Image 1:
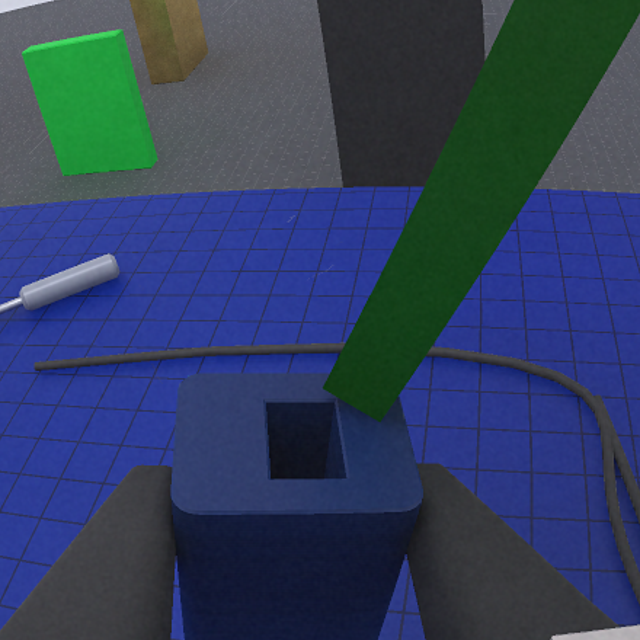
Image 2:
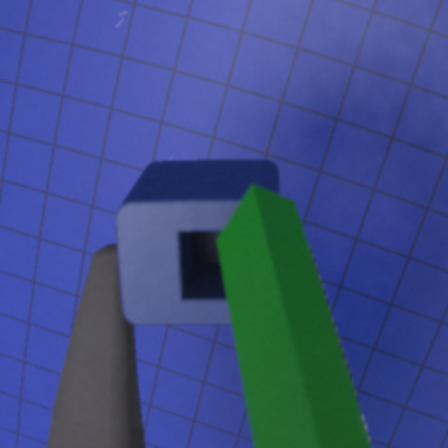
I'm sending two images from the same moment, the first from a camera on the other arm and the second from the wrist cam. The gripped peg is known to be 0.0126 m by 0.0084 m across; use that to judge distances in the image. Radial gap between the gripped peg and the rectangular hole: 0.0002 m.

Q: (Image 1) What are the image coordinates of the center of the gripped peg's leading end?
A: (370, 372)
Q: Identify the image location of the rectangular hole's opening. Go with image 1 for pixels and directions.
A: (304, 436)
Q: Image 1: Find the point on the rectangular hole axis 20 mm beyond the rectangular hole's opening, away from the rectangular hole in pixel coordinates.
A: (318, 299)
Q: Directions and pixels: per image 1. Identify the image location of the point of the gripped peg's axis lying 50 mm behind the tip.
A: (552, 47)
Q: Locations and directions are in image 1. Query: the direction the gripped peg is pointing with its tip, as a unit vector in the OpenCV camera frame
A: [-0.18, 0.51, 0.84]
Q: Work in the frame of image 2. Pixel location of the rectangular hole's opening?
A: (204, 266)
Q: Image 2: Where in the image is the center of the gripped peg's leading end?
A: (255, 219)
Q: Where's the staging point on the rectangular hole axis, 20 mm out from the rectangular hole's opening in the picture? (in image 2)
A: (194, 309)
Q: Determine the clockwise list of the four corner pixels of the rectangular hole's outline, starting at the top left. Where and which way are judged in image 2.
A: (178, 232), (228, 231), (230, 299), (181, 300)
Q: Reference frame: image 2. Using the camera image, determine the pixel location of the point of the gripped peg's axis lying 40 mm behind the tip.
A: (294, 381)
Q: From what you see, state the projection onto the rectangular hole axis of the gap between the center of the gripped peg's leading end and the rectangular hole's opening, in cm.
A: 0.2 cm
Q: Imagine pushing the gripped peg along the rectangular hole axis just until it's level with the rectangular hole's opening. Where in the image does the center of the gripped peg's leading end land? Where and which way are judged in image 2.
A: (255, 215)
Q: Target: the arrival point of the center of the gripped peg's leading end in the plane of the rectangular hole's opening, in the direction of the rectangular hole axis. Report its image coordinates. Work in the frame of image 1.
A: (367, 385)
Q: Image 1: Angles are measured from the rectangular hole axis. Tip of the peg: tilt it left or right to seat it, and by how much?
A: Right by 12°
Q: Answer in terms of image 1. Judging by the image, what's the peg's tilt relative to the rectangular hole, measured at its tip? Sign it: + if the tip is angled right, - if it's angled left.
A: -12°
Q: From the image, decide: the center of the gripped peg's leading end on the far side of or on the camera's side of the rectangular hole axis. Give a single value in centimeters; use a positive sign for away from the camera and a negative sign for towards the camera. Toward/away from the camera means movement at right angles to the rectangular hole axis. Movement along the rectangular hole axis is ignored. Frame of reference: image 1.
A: 1.1
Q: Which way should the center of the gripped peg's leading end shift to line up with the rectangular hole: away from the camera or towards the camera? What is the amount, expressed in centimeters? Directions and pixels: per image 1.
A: towards, 1.1 cm
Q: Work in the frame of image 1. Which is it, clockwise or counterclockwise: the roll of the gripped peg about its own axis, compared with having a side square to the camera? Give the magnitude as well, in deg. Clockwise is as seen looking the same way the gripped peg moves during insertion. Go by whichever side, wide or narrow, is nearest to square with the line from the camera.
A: counterclockwise, 1°
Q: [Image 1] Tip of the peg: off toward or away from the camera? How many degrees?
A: Away, 15°
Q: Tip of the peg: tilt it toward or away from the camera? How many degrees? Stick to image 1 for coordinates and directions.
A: Toward, 15°
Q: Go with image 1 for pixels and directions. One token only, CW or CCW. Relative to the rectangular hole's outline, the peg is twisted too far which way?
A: CW
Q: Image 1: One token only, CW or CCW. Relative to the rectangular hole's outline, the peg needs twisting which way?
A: CCW
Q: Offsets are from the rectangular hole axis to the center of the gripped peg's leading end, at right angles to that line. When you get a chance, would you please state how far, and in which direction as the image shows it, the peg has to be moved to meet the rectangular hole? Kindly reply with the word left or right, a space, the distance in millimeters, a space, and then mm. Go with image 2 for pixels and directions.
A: left 7 mm
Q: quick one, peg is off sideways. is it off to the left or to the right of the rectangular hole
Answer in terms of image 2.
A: to the right
